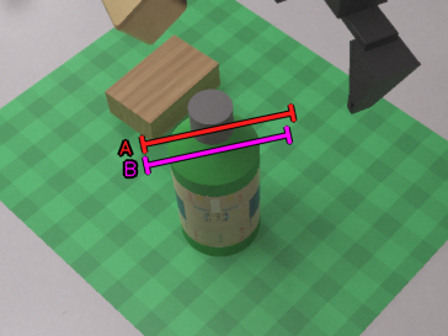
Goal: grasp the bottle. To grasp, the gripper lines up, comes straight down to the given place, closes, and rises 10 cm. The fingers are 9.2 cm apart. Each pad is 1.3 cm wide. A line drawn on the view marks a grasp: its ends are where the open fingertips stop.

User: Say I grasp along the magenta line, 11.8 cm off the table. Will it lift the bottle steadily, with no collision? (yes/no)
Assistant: no
